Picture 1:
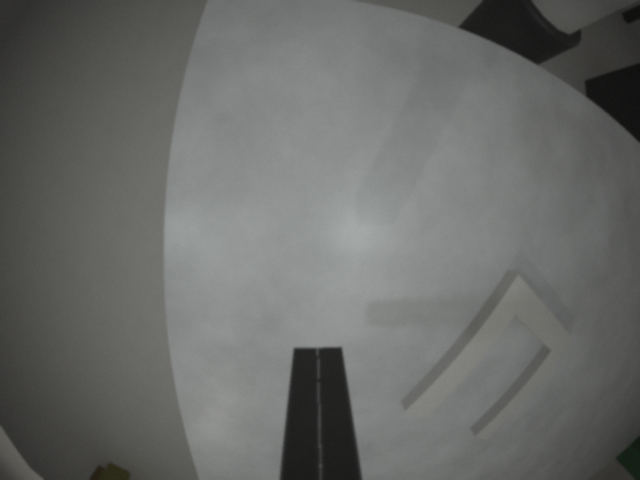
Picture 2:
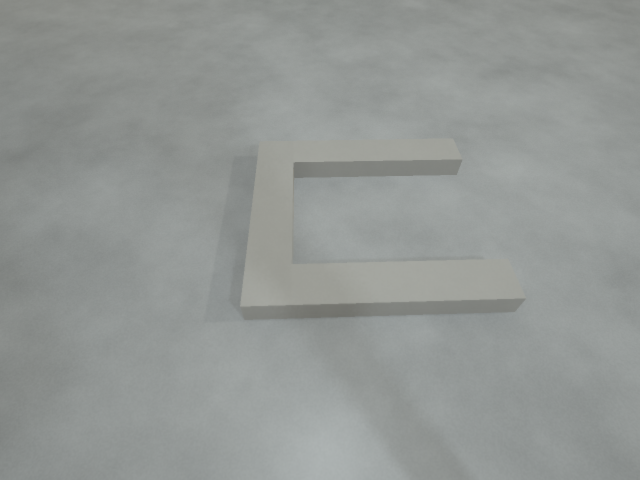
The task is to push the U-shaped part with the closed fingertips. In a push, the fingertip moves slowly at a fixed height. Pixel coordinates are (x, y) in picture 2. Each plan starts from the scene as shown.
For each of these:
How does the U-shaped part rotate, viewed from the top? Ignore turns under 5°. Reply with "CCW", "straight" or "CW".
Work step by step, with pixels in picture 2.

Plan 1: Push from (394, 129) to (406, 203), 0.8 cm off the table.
Center of mass: (345, 213)
Looking along the push, its line passes 3.6 cm left of the center of mass.
Pushing on the left turns it clockwise.
Answer: CW

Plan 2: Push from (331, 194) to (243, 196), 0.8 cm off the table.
Center of mass: (345, 213)
Looking along the push, its line passes 1.4 cm right of the center of mass.
Pushing on the right turns it counterclockwise.
Answer: CCW
